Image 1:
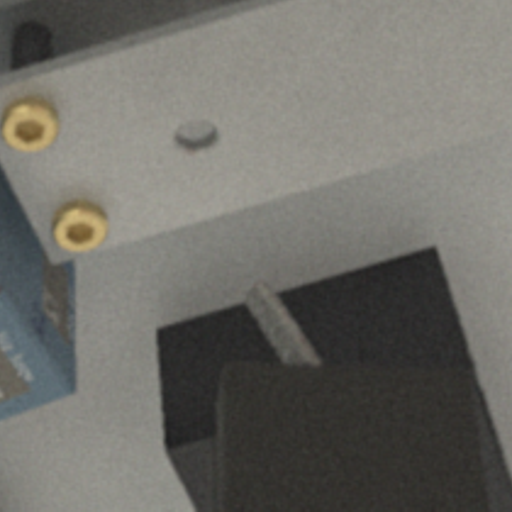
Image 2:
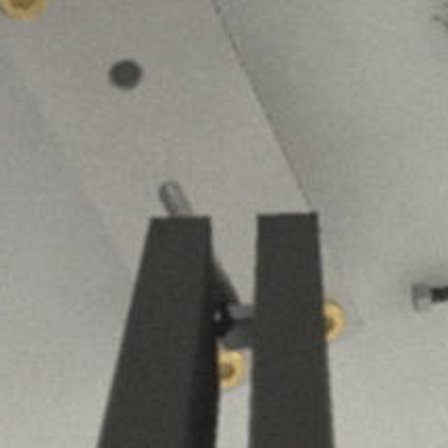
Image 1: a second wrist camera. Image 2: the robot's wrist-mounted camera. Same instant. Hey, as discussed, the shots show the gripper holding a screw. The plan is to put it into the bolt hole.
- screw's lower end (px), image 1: (257, 293)
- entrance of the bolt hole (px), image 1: (196, 138)
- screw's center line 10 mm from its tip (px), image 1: (294, 351)
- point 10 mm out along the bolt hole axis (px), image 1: (203, 196)
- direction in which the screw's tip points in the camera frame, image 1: [-0.33, -0.31, 0.89]
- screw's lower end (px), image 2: (168, 189)
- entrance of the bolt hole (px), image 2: (126, 76)
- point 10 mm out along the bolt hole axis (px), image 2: (131, 104)
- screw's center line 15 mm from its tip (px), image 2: (210, 271)
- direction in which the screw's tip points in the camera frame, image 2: [-0.38, -0.54, 0.75]
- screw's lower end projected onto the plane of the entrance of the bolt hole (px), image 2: (149, 100)
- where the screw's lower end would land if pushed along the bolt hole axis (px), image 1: (230, 118)
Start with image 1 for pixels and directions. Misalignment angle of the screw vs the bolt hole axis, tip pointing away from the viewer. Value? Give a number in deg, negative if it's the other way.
+10
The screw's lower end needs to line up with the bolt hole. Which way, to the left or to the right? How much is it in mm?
left, 4 mm
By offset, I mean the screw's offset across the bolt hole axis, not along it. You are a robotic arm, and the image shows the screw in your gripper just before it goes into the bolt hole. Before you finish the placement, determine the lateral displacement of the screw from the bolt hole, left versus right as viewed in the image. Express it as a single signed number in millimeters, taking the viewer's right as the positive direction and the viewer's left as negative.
+4 mm
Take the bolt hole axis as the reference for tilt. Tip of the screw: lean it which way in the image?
Right
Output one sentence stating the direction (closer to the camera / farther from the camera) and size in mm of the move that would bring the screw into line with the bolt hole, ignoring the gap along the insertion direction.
Move it 2 mm farther from the camera.
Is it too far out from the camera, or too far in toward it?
Too far in toward the camera, 2 mm.
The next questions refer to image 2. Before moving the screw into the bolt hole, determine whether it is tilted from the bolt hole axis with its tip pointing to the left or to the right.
left
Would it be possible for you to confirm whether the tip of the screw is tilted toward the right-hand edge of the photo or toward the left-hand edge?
It is tilted toward the left-hand edge.
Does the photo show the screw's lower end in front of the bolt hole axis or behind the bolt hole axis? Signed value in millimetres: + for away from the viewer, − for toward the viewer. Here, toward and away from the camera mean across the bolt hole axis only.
+4
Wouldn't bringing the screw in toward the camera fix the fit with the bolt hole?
Yes
